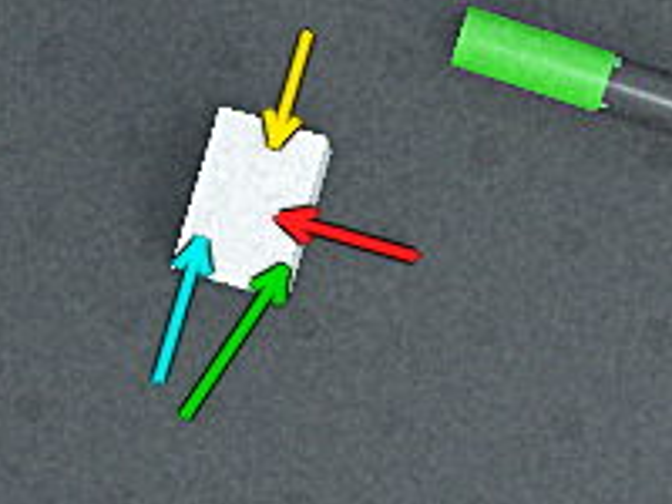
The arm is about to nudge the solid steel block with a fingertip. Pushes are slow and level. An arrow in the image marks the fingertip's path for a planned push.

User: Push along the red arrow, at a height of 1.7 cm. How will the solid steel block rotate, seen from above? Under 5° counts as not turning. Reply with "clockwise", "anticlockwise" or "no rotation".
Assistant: no rotation
